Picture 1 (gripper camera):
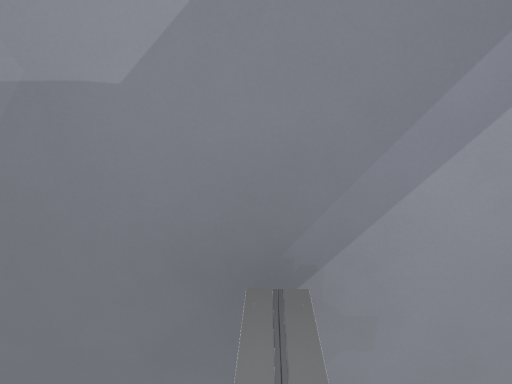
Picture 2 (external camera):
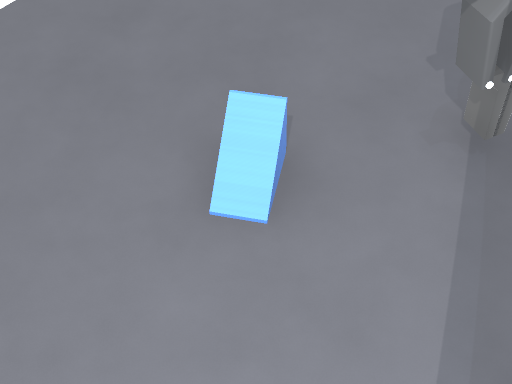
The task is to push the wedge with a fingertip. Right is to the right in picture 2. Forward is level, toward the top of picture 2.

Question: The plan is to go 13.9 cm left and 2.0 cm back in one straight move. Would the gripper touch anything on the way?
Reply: Yes.
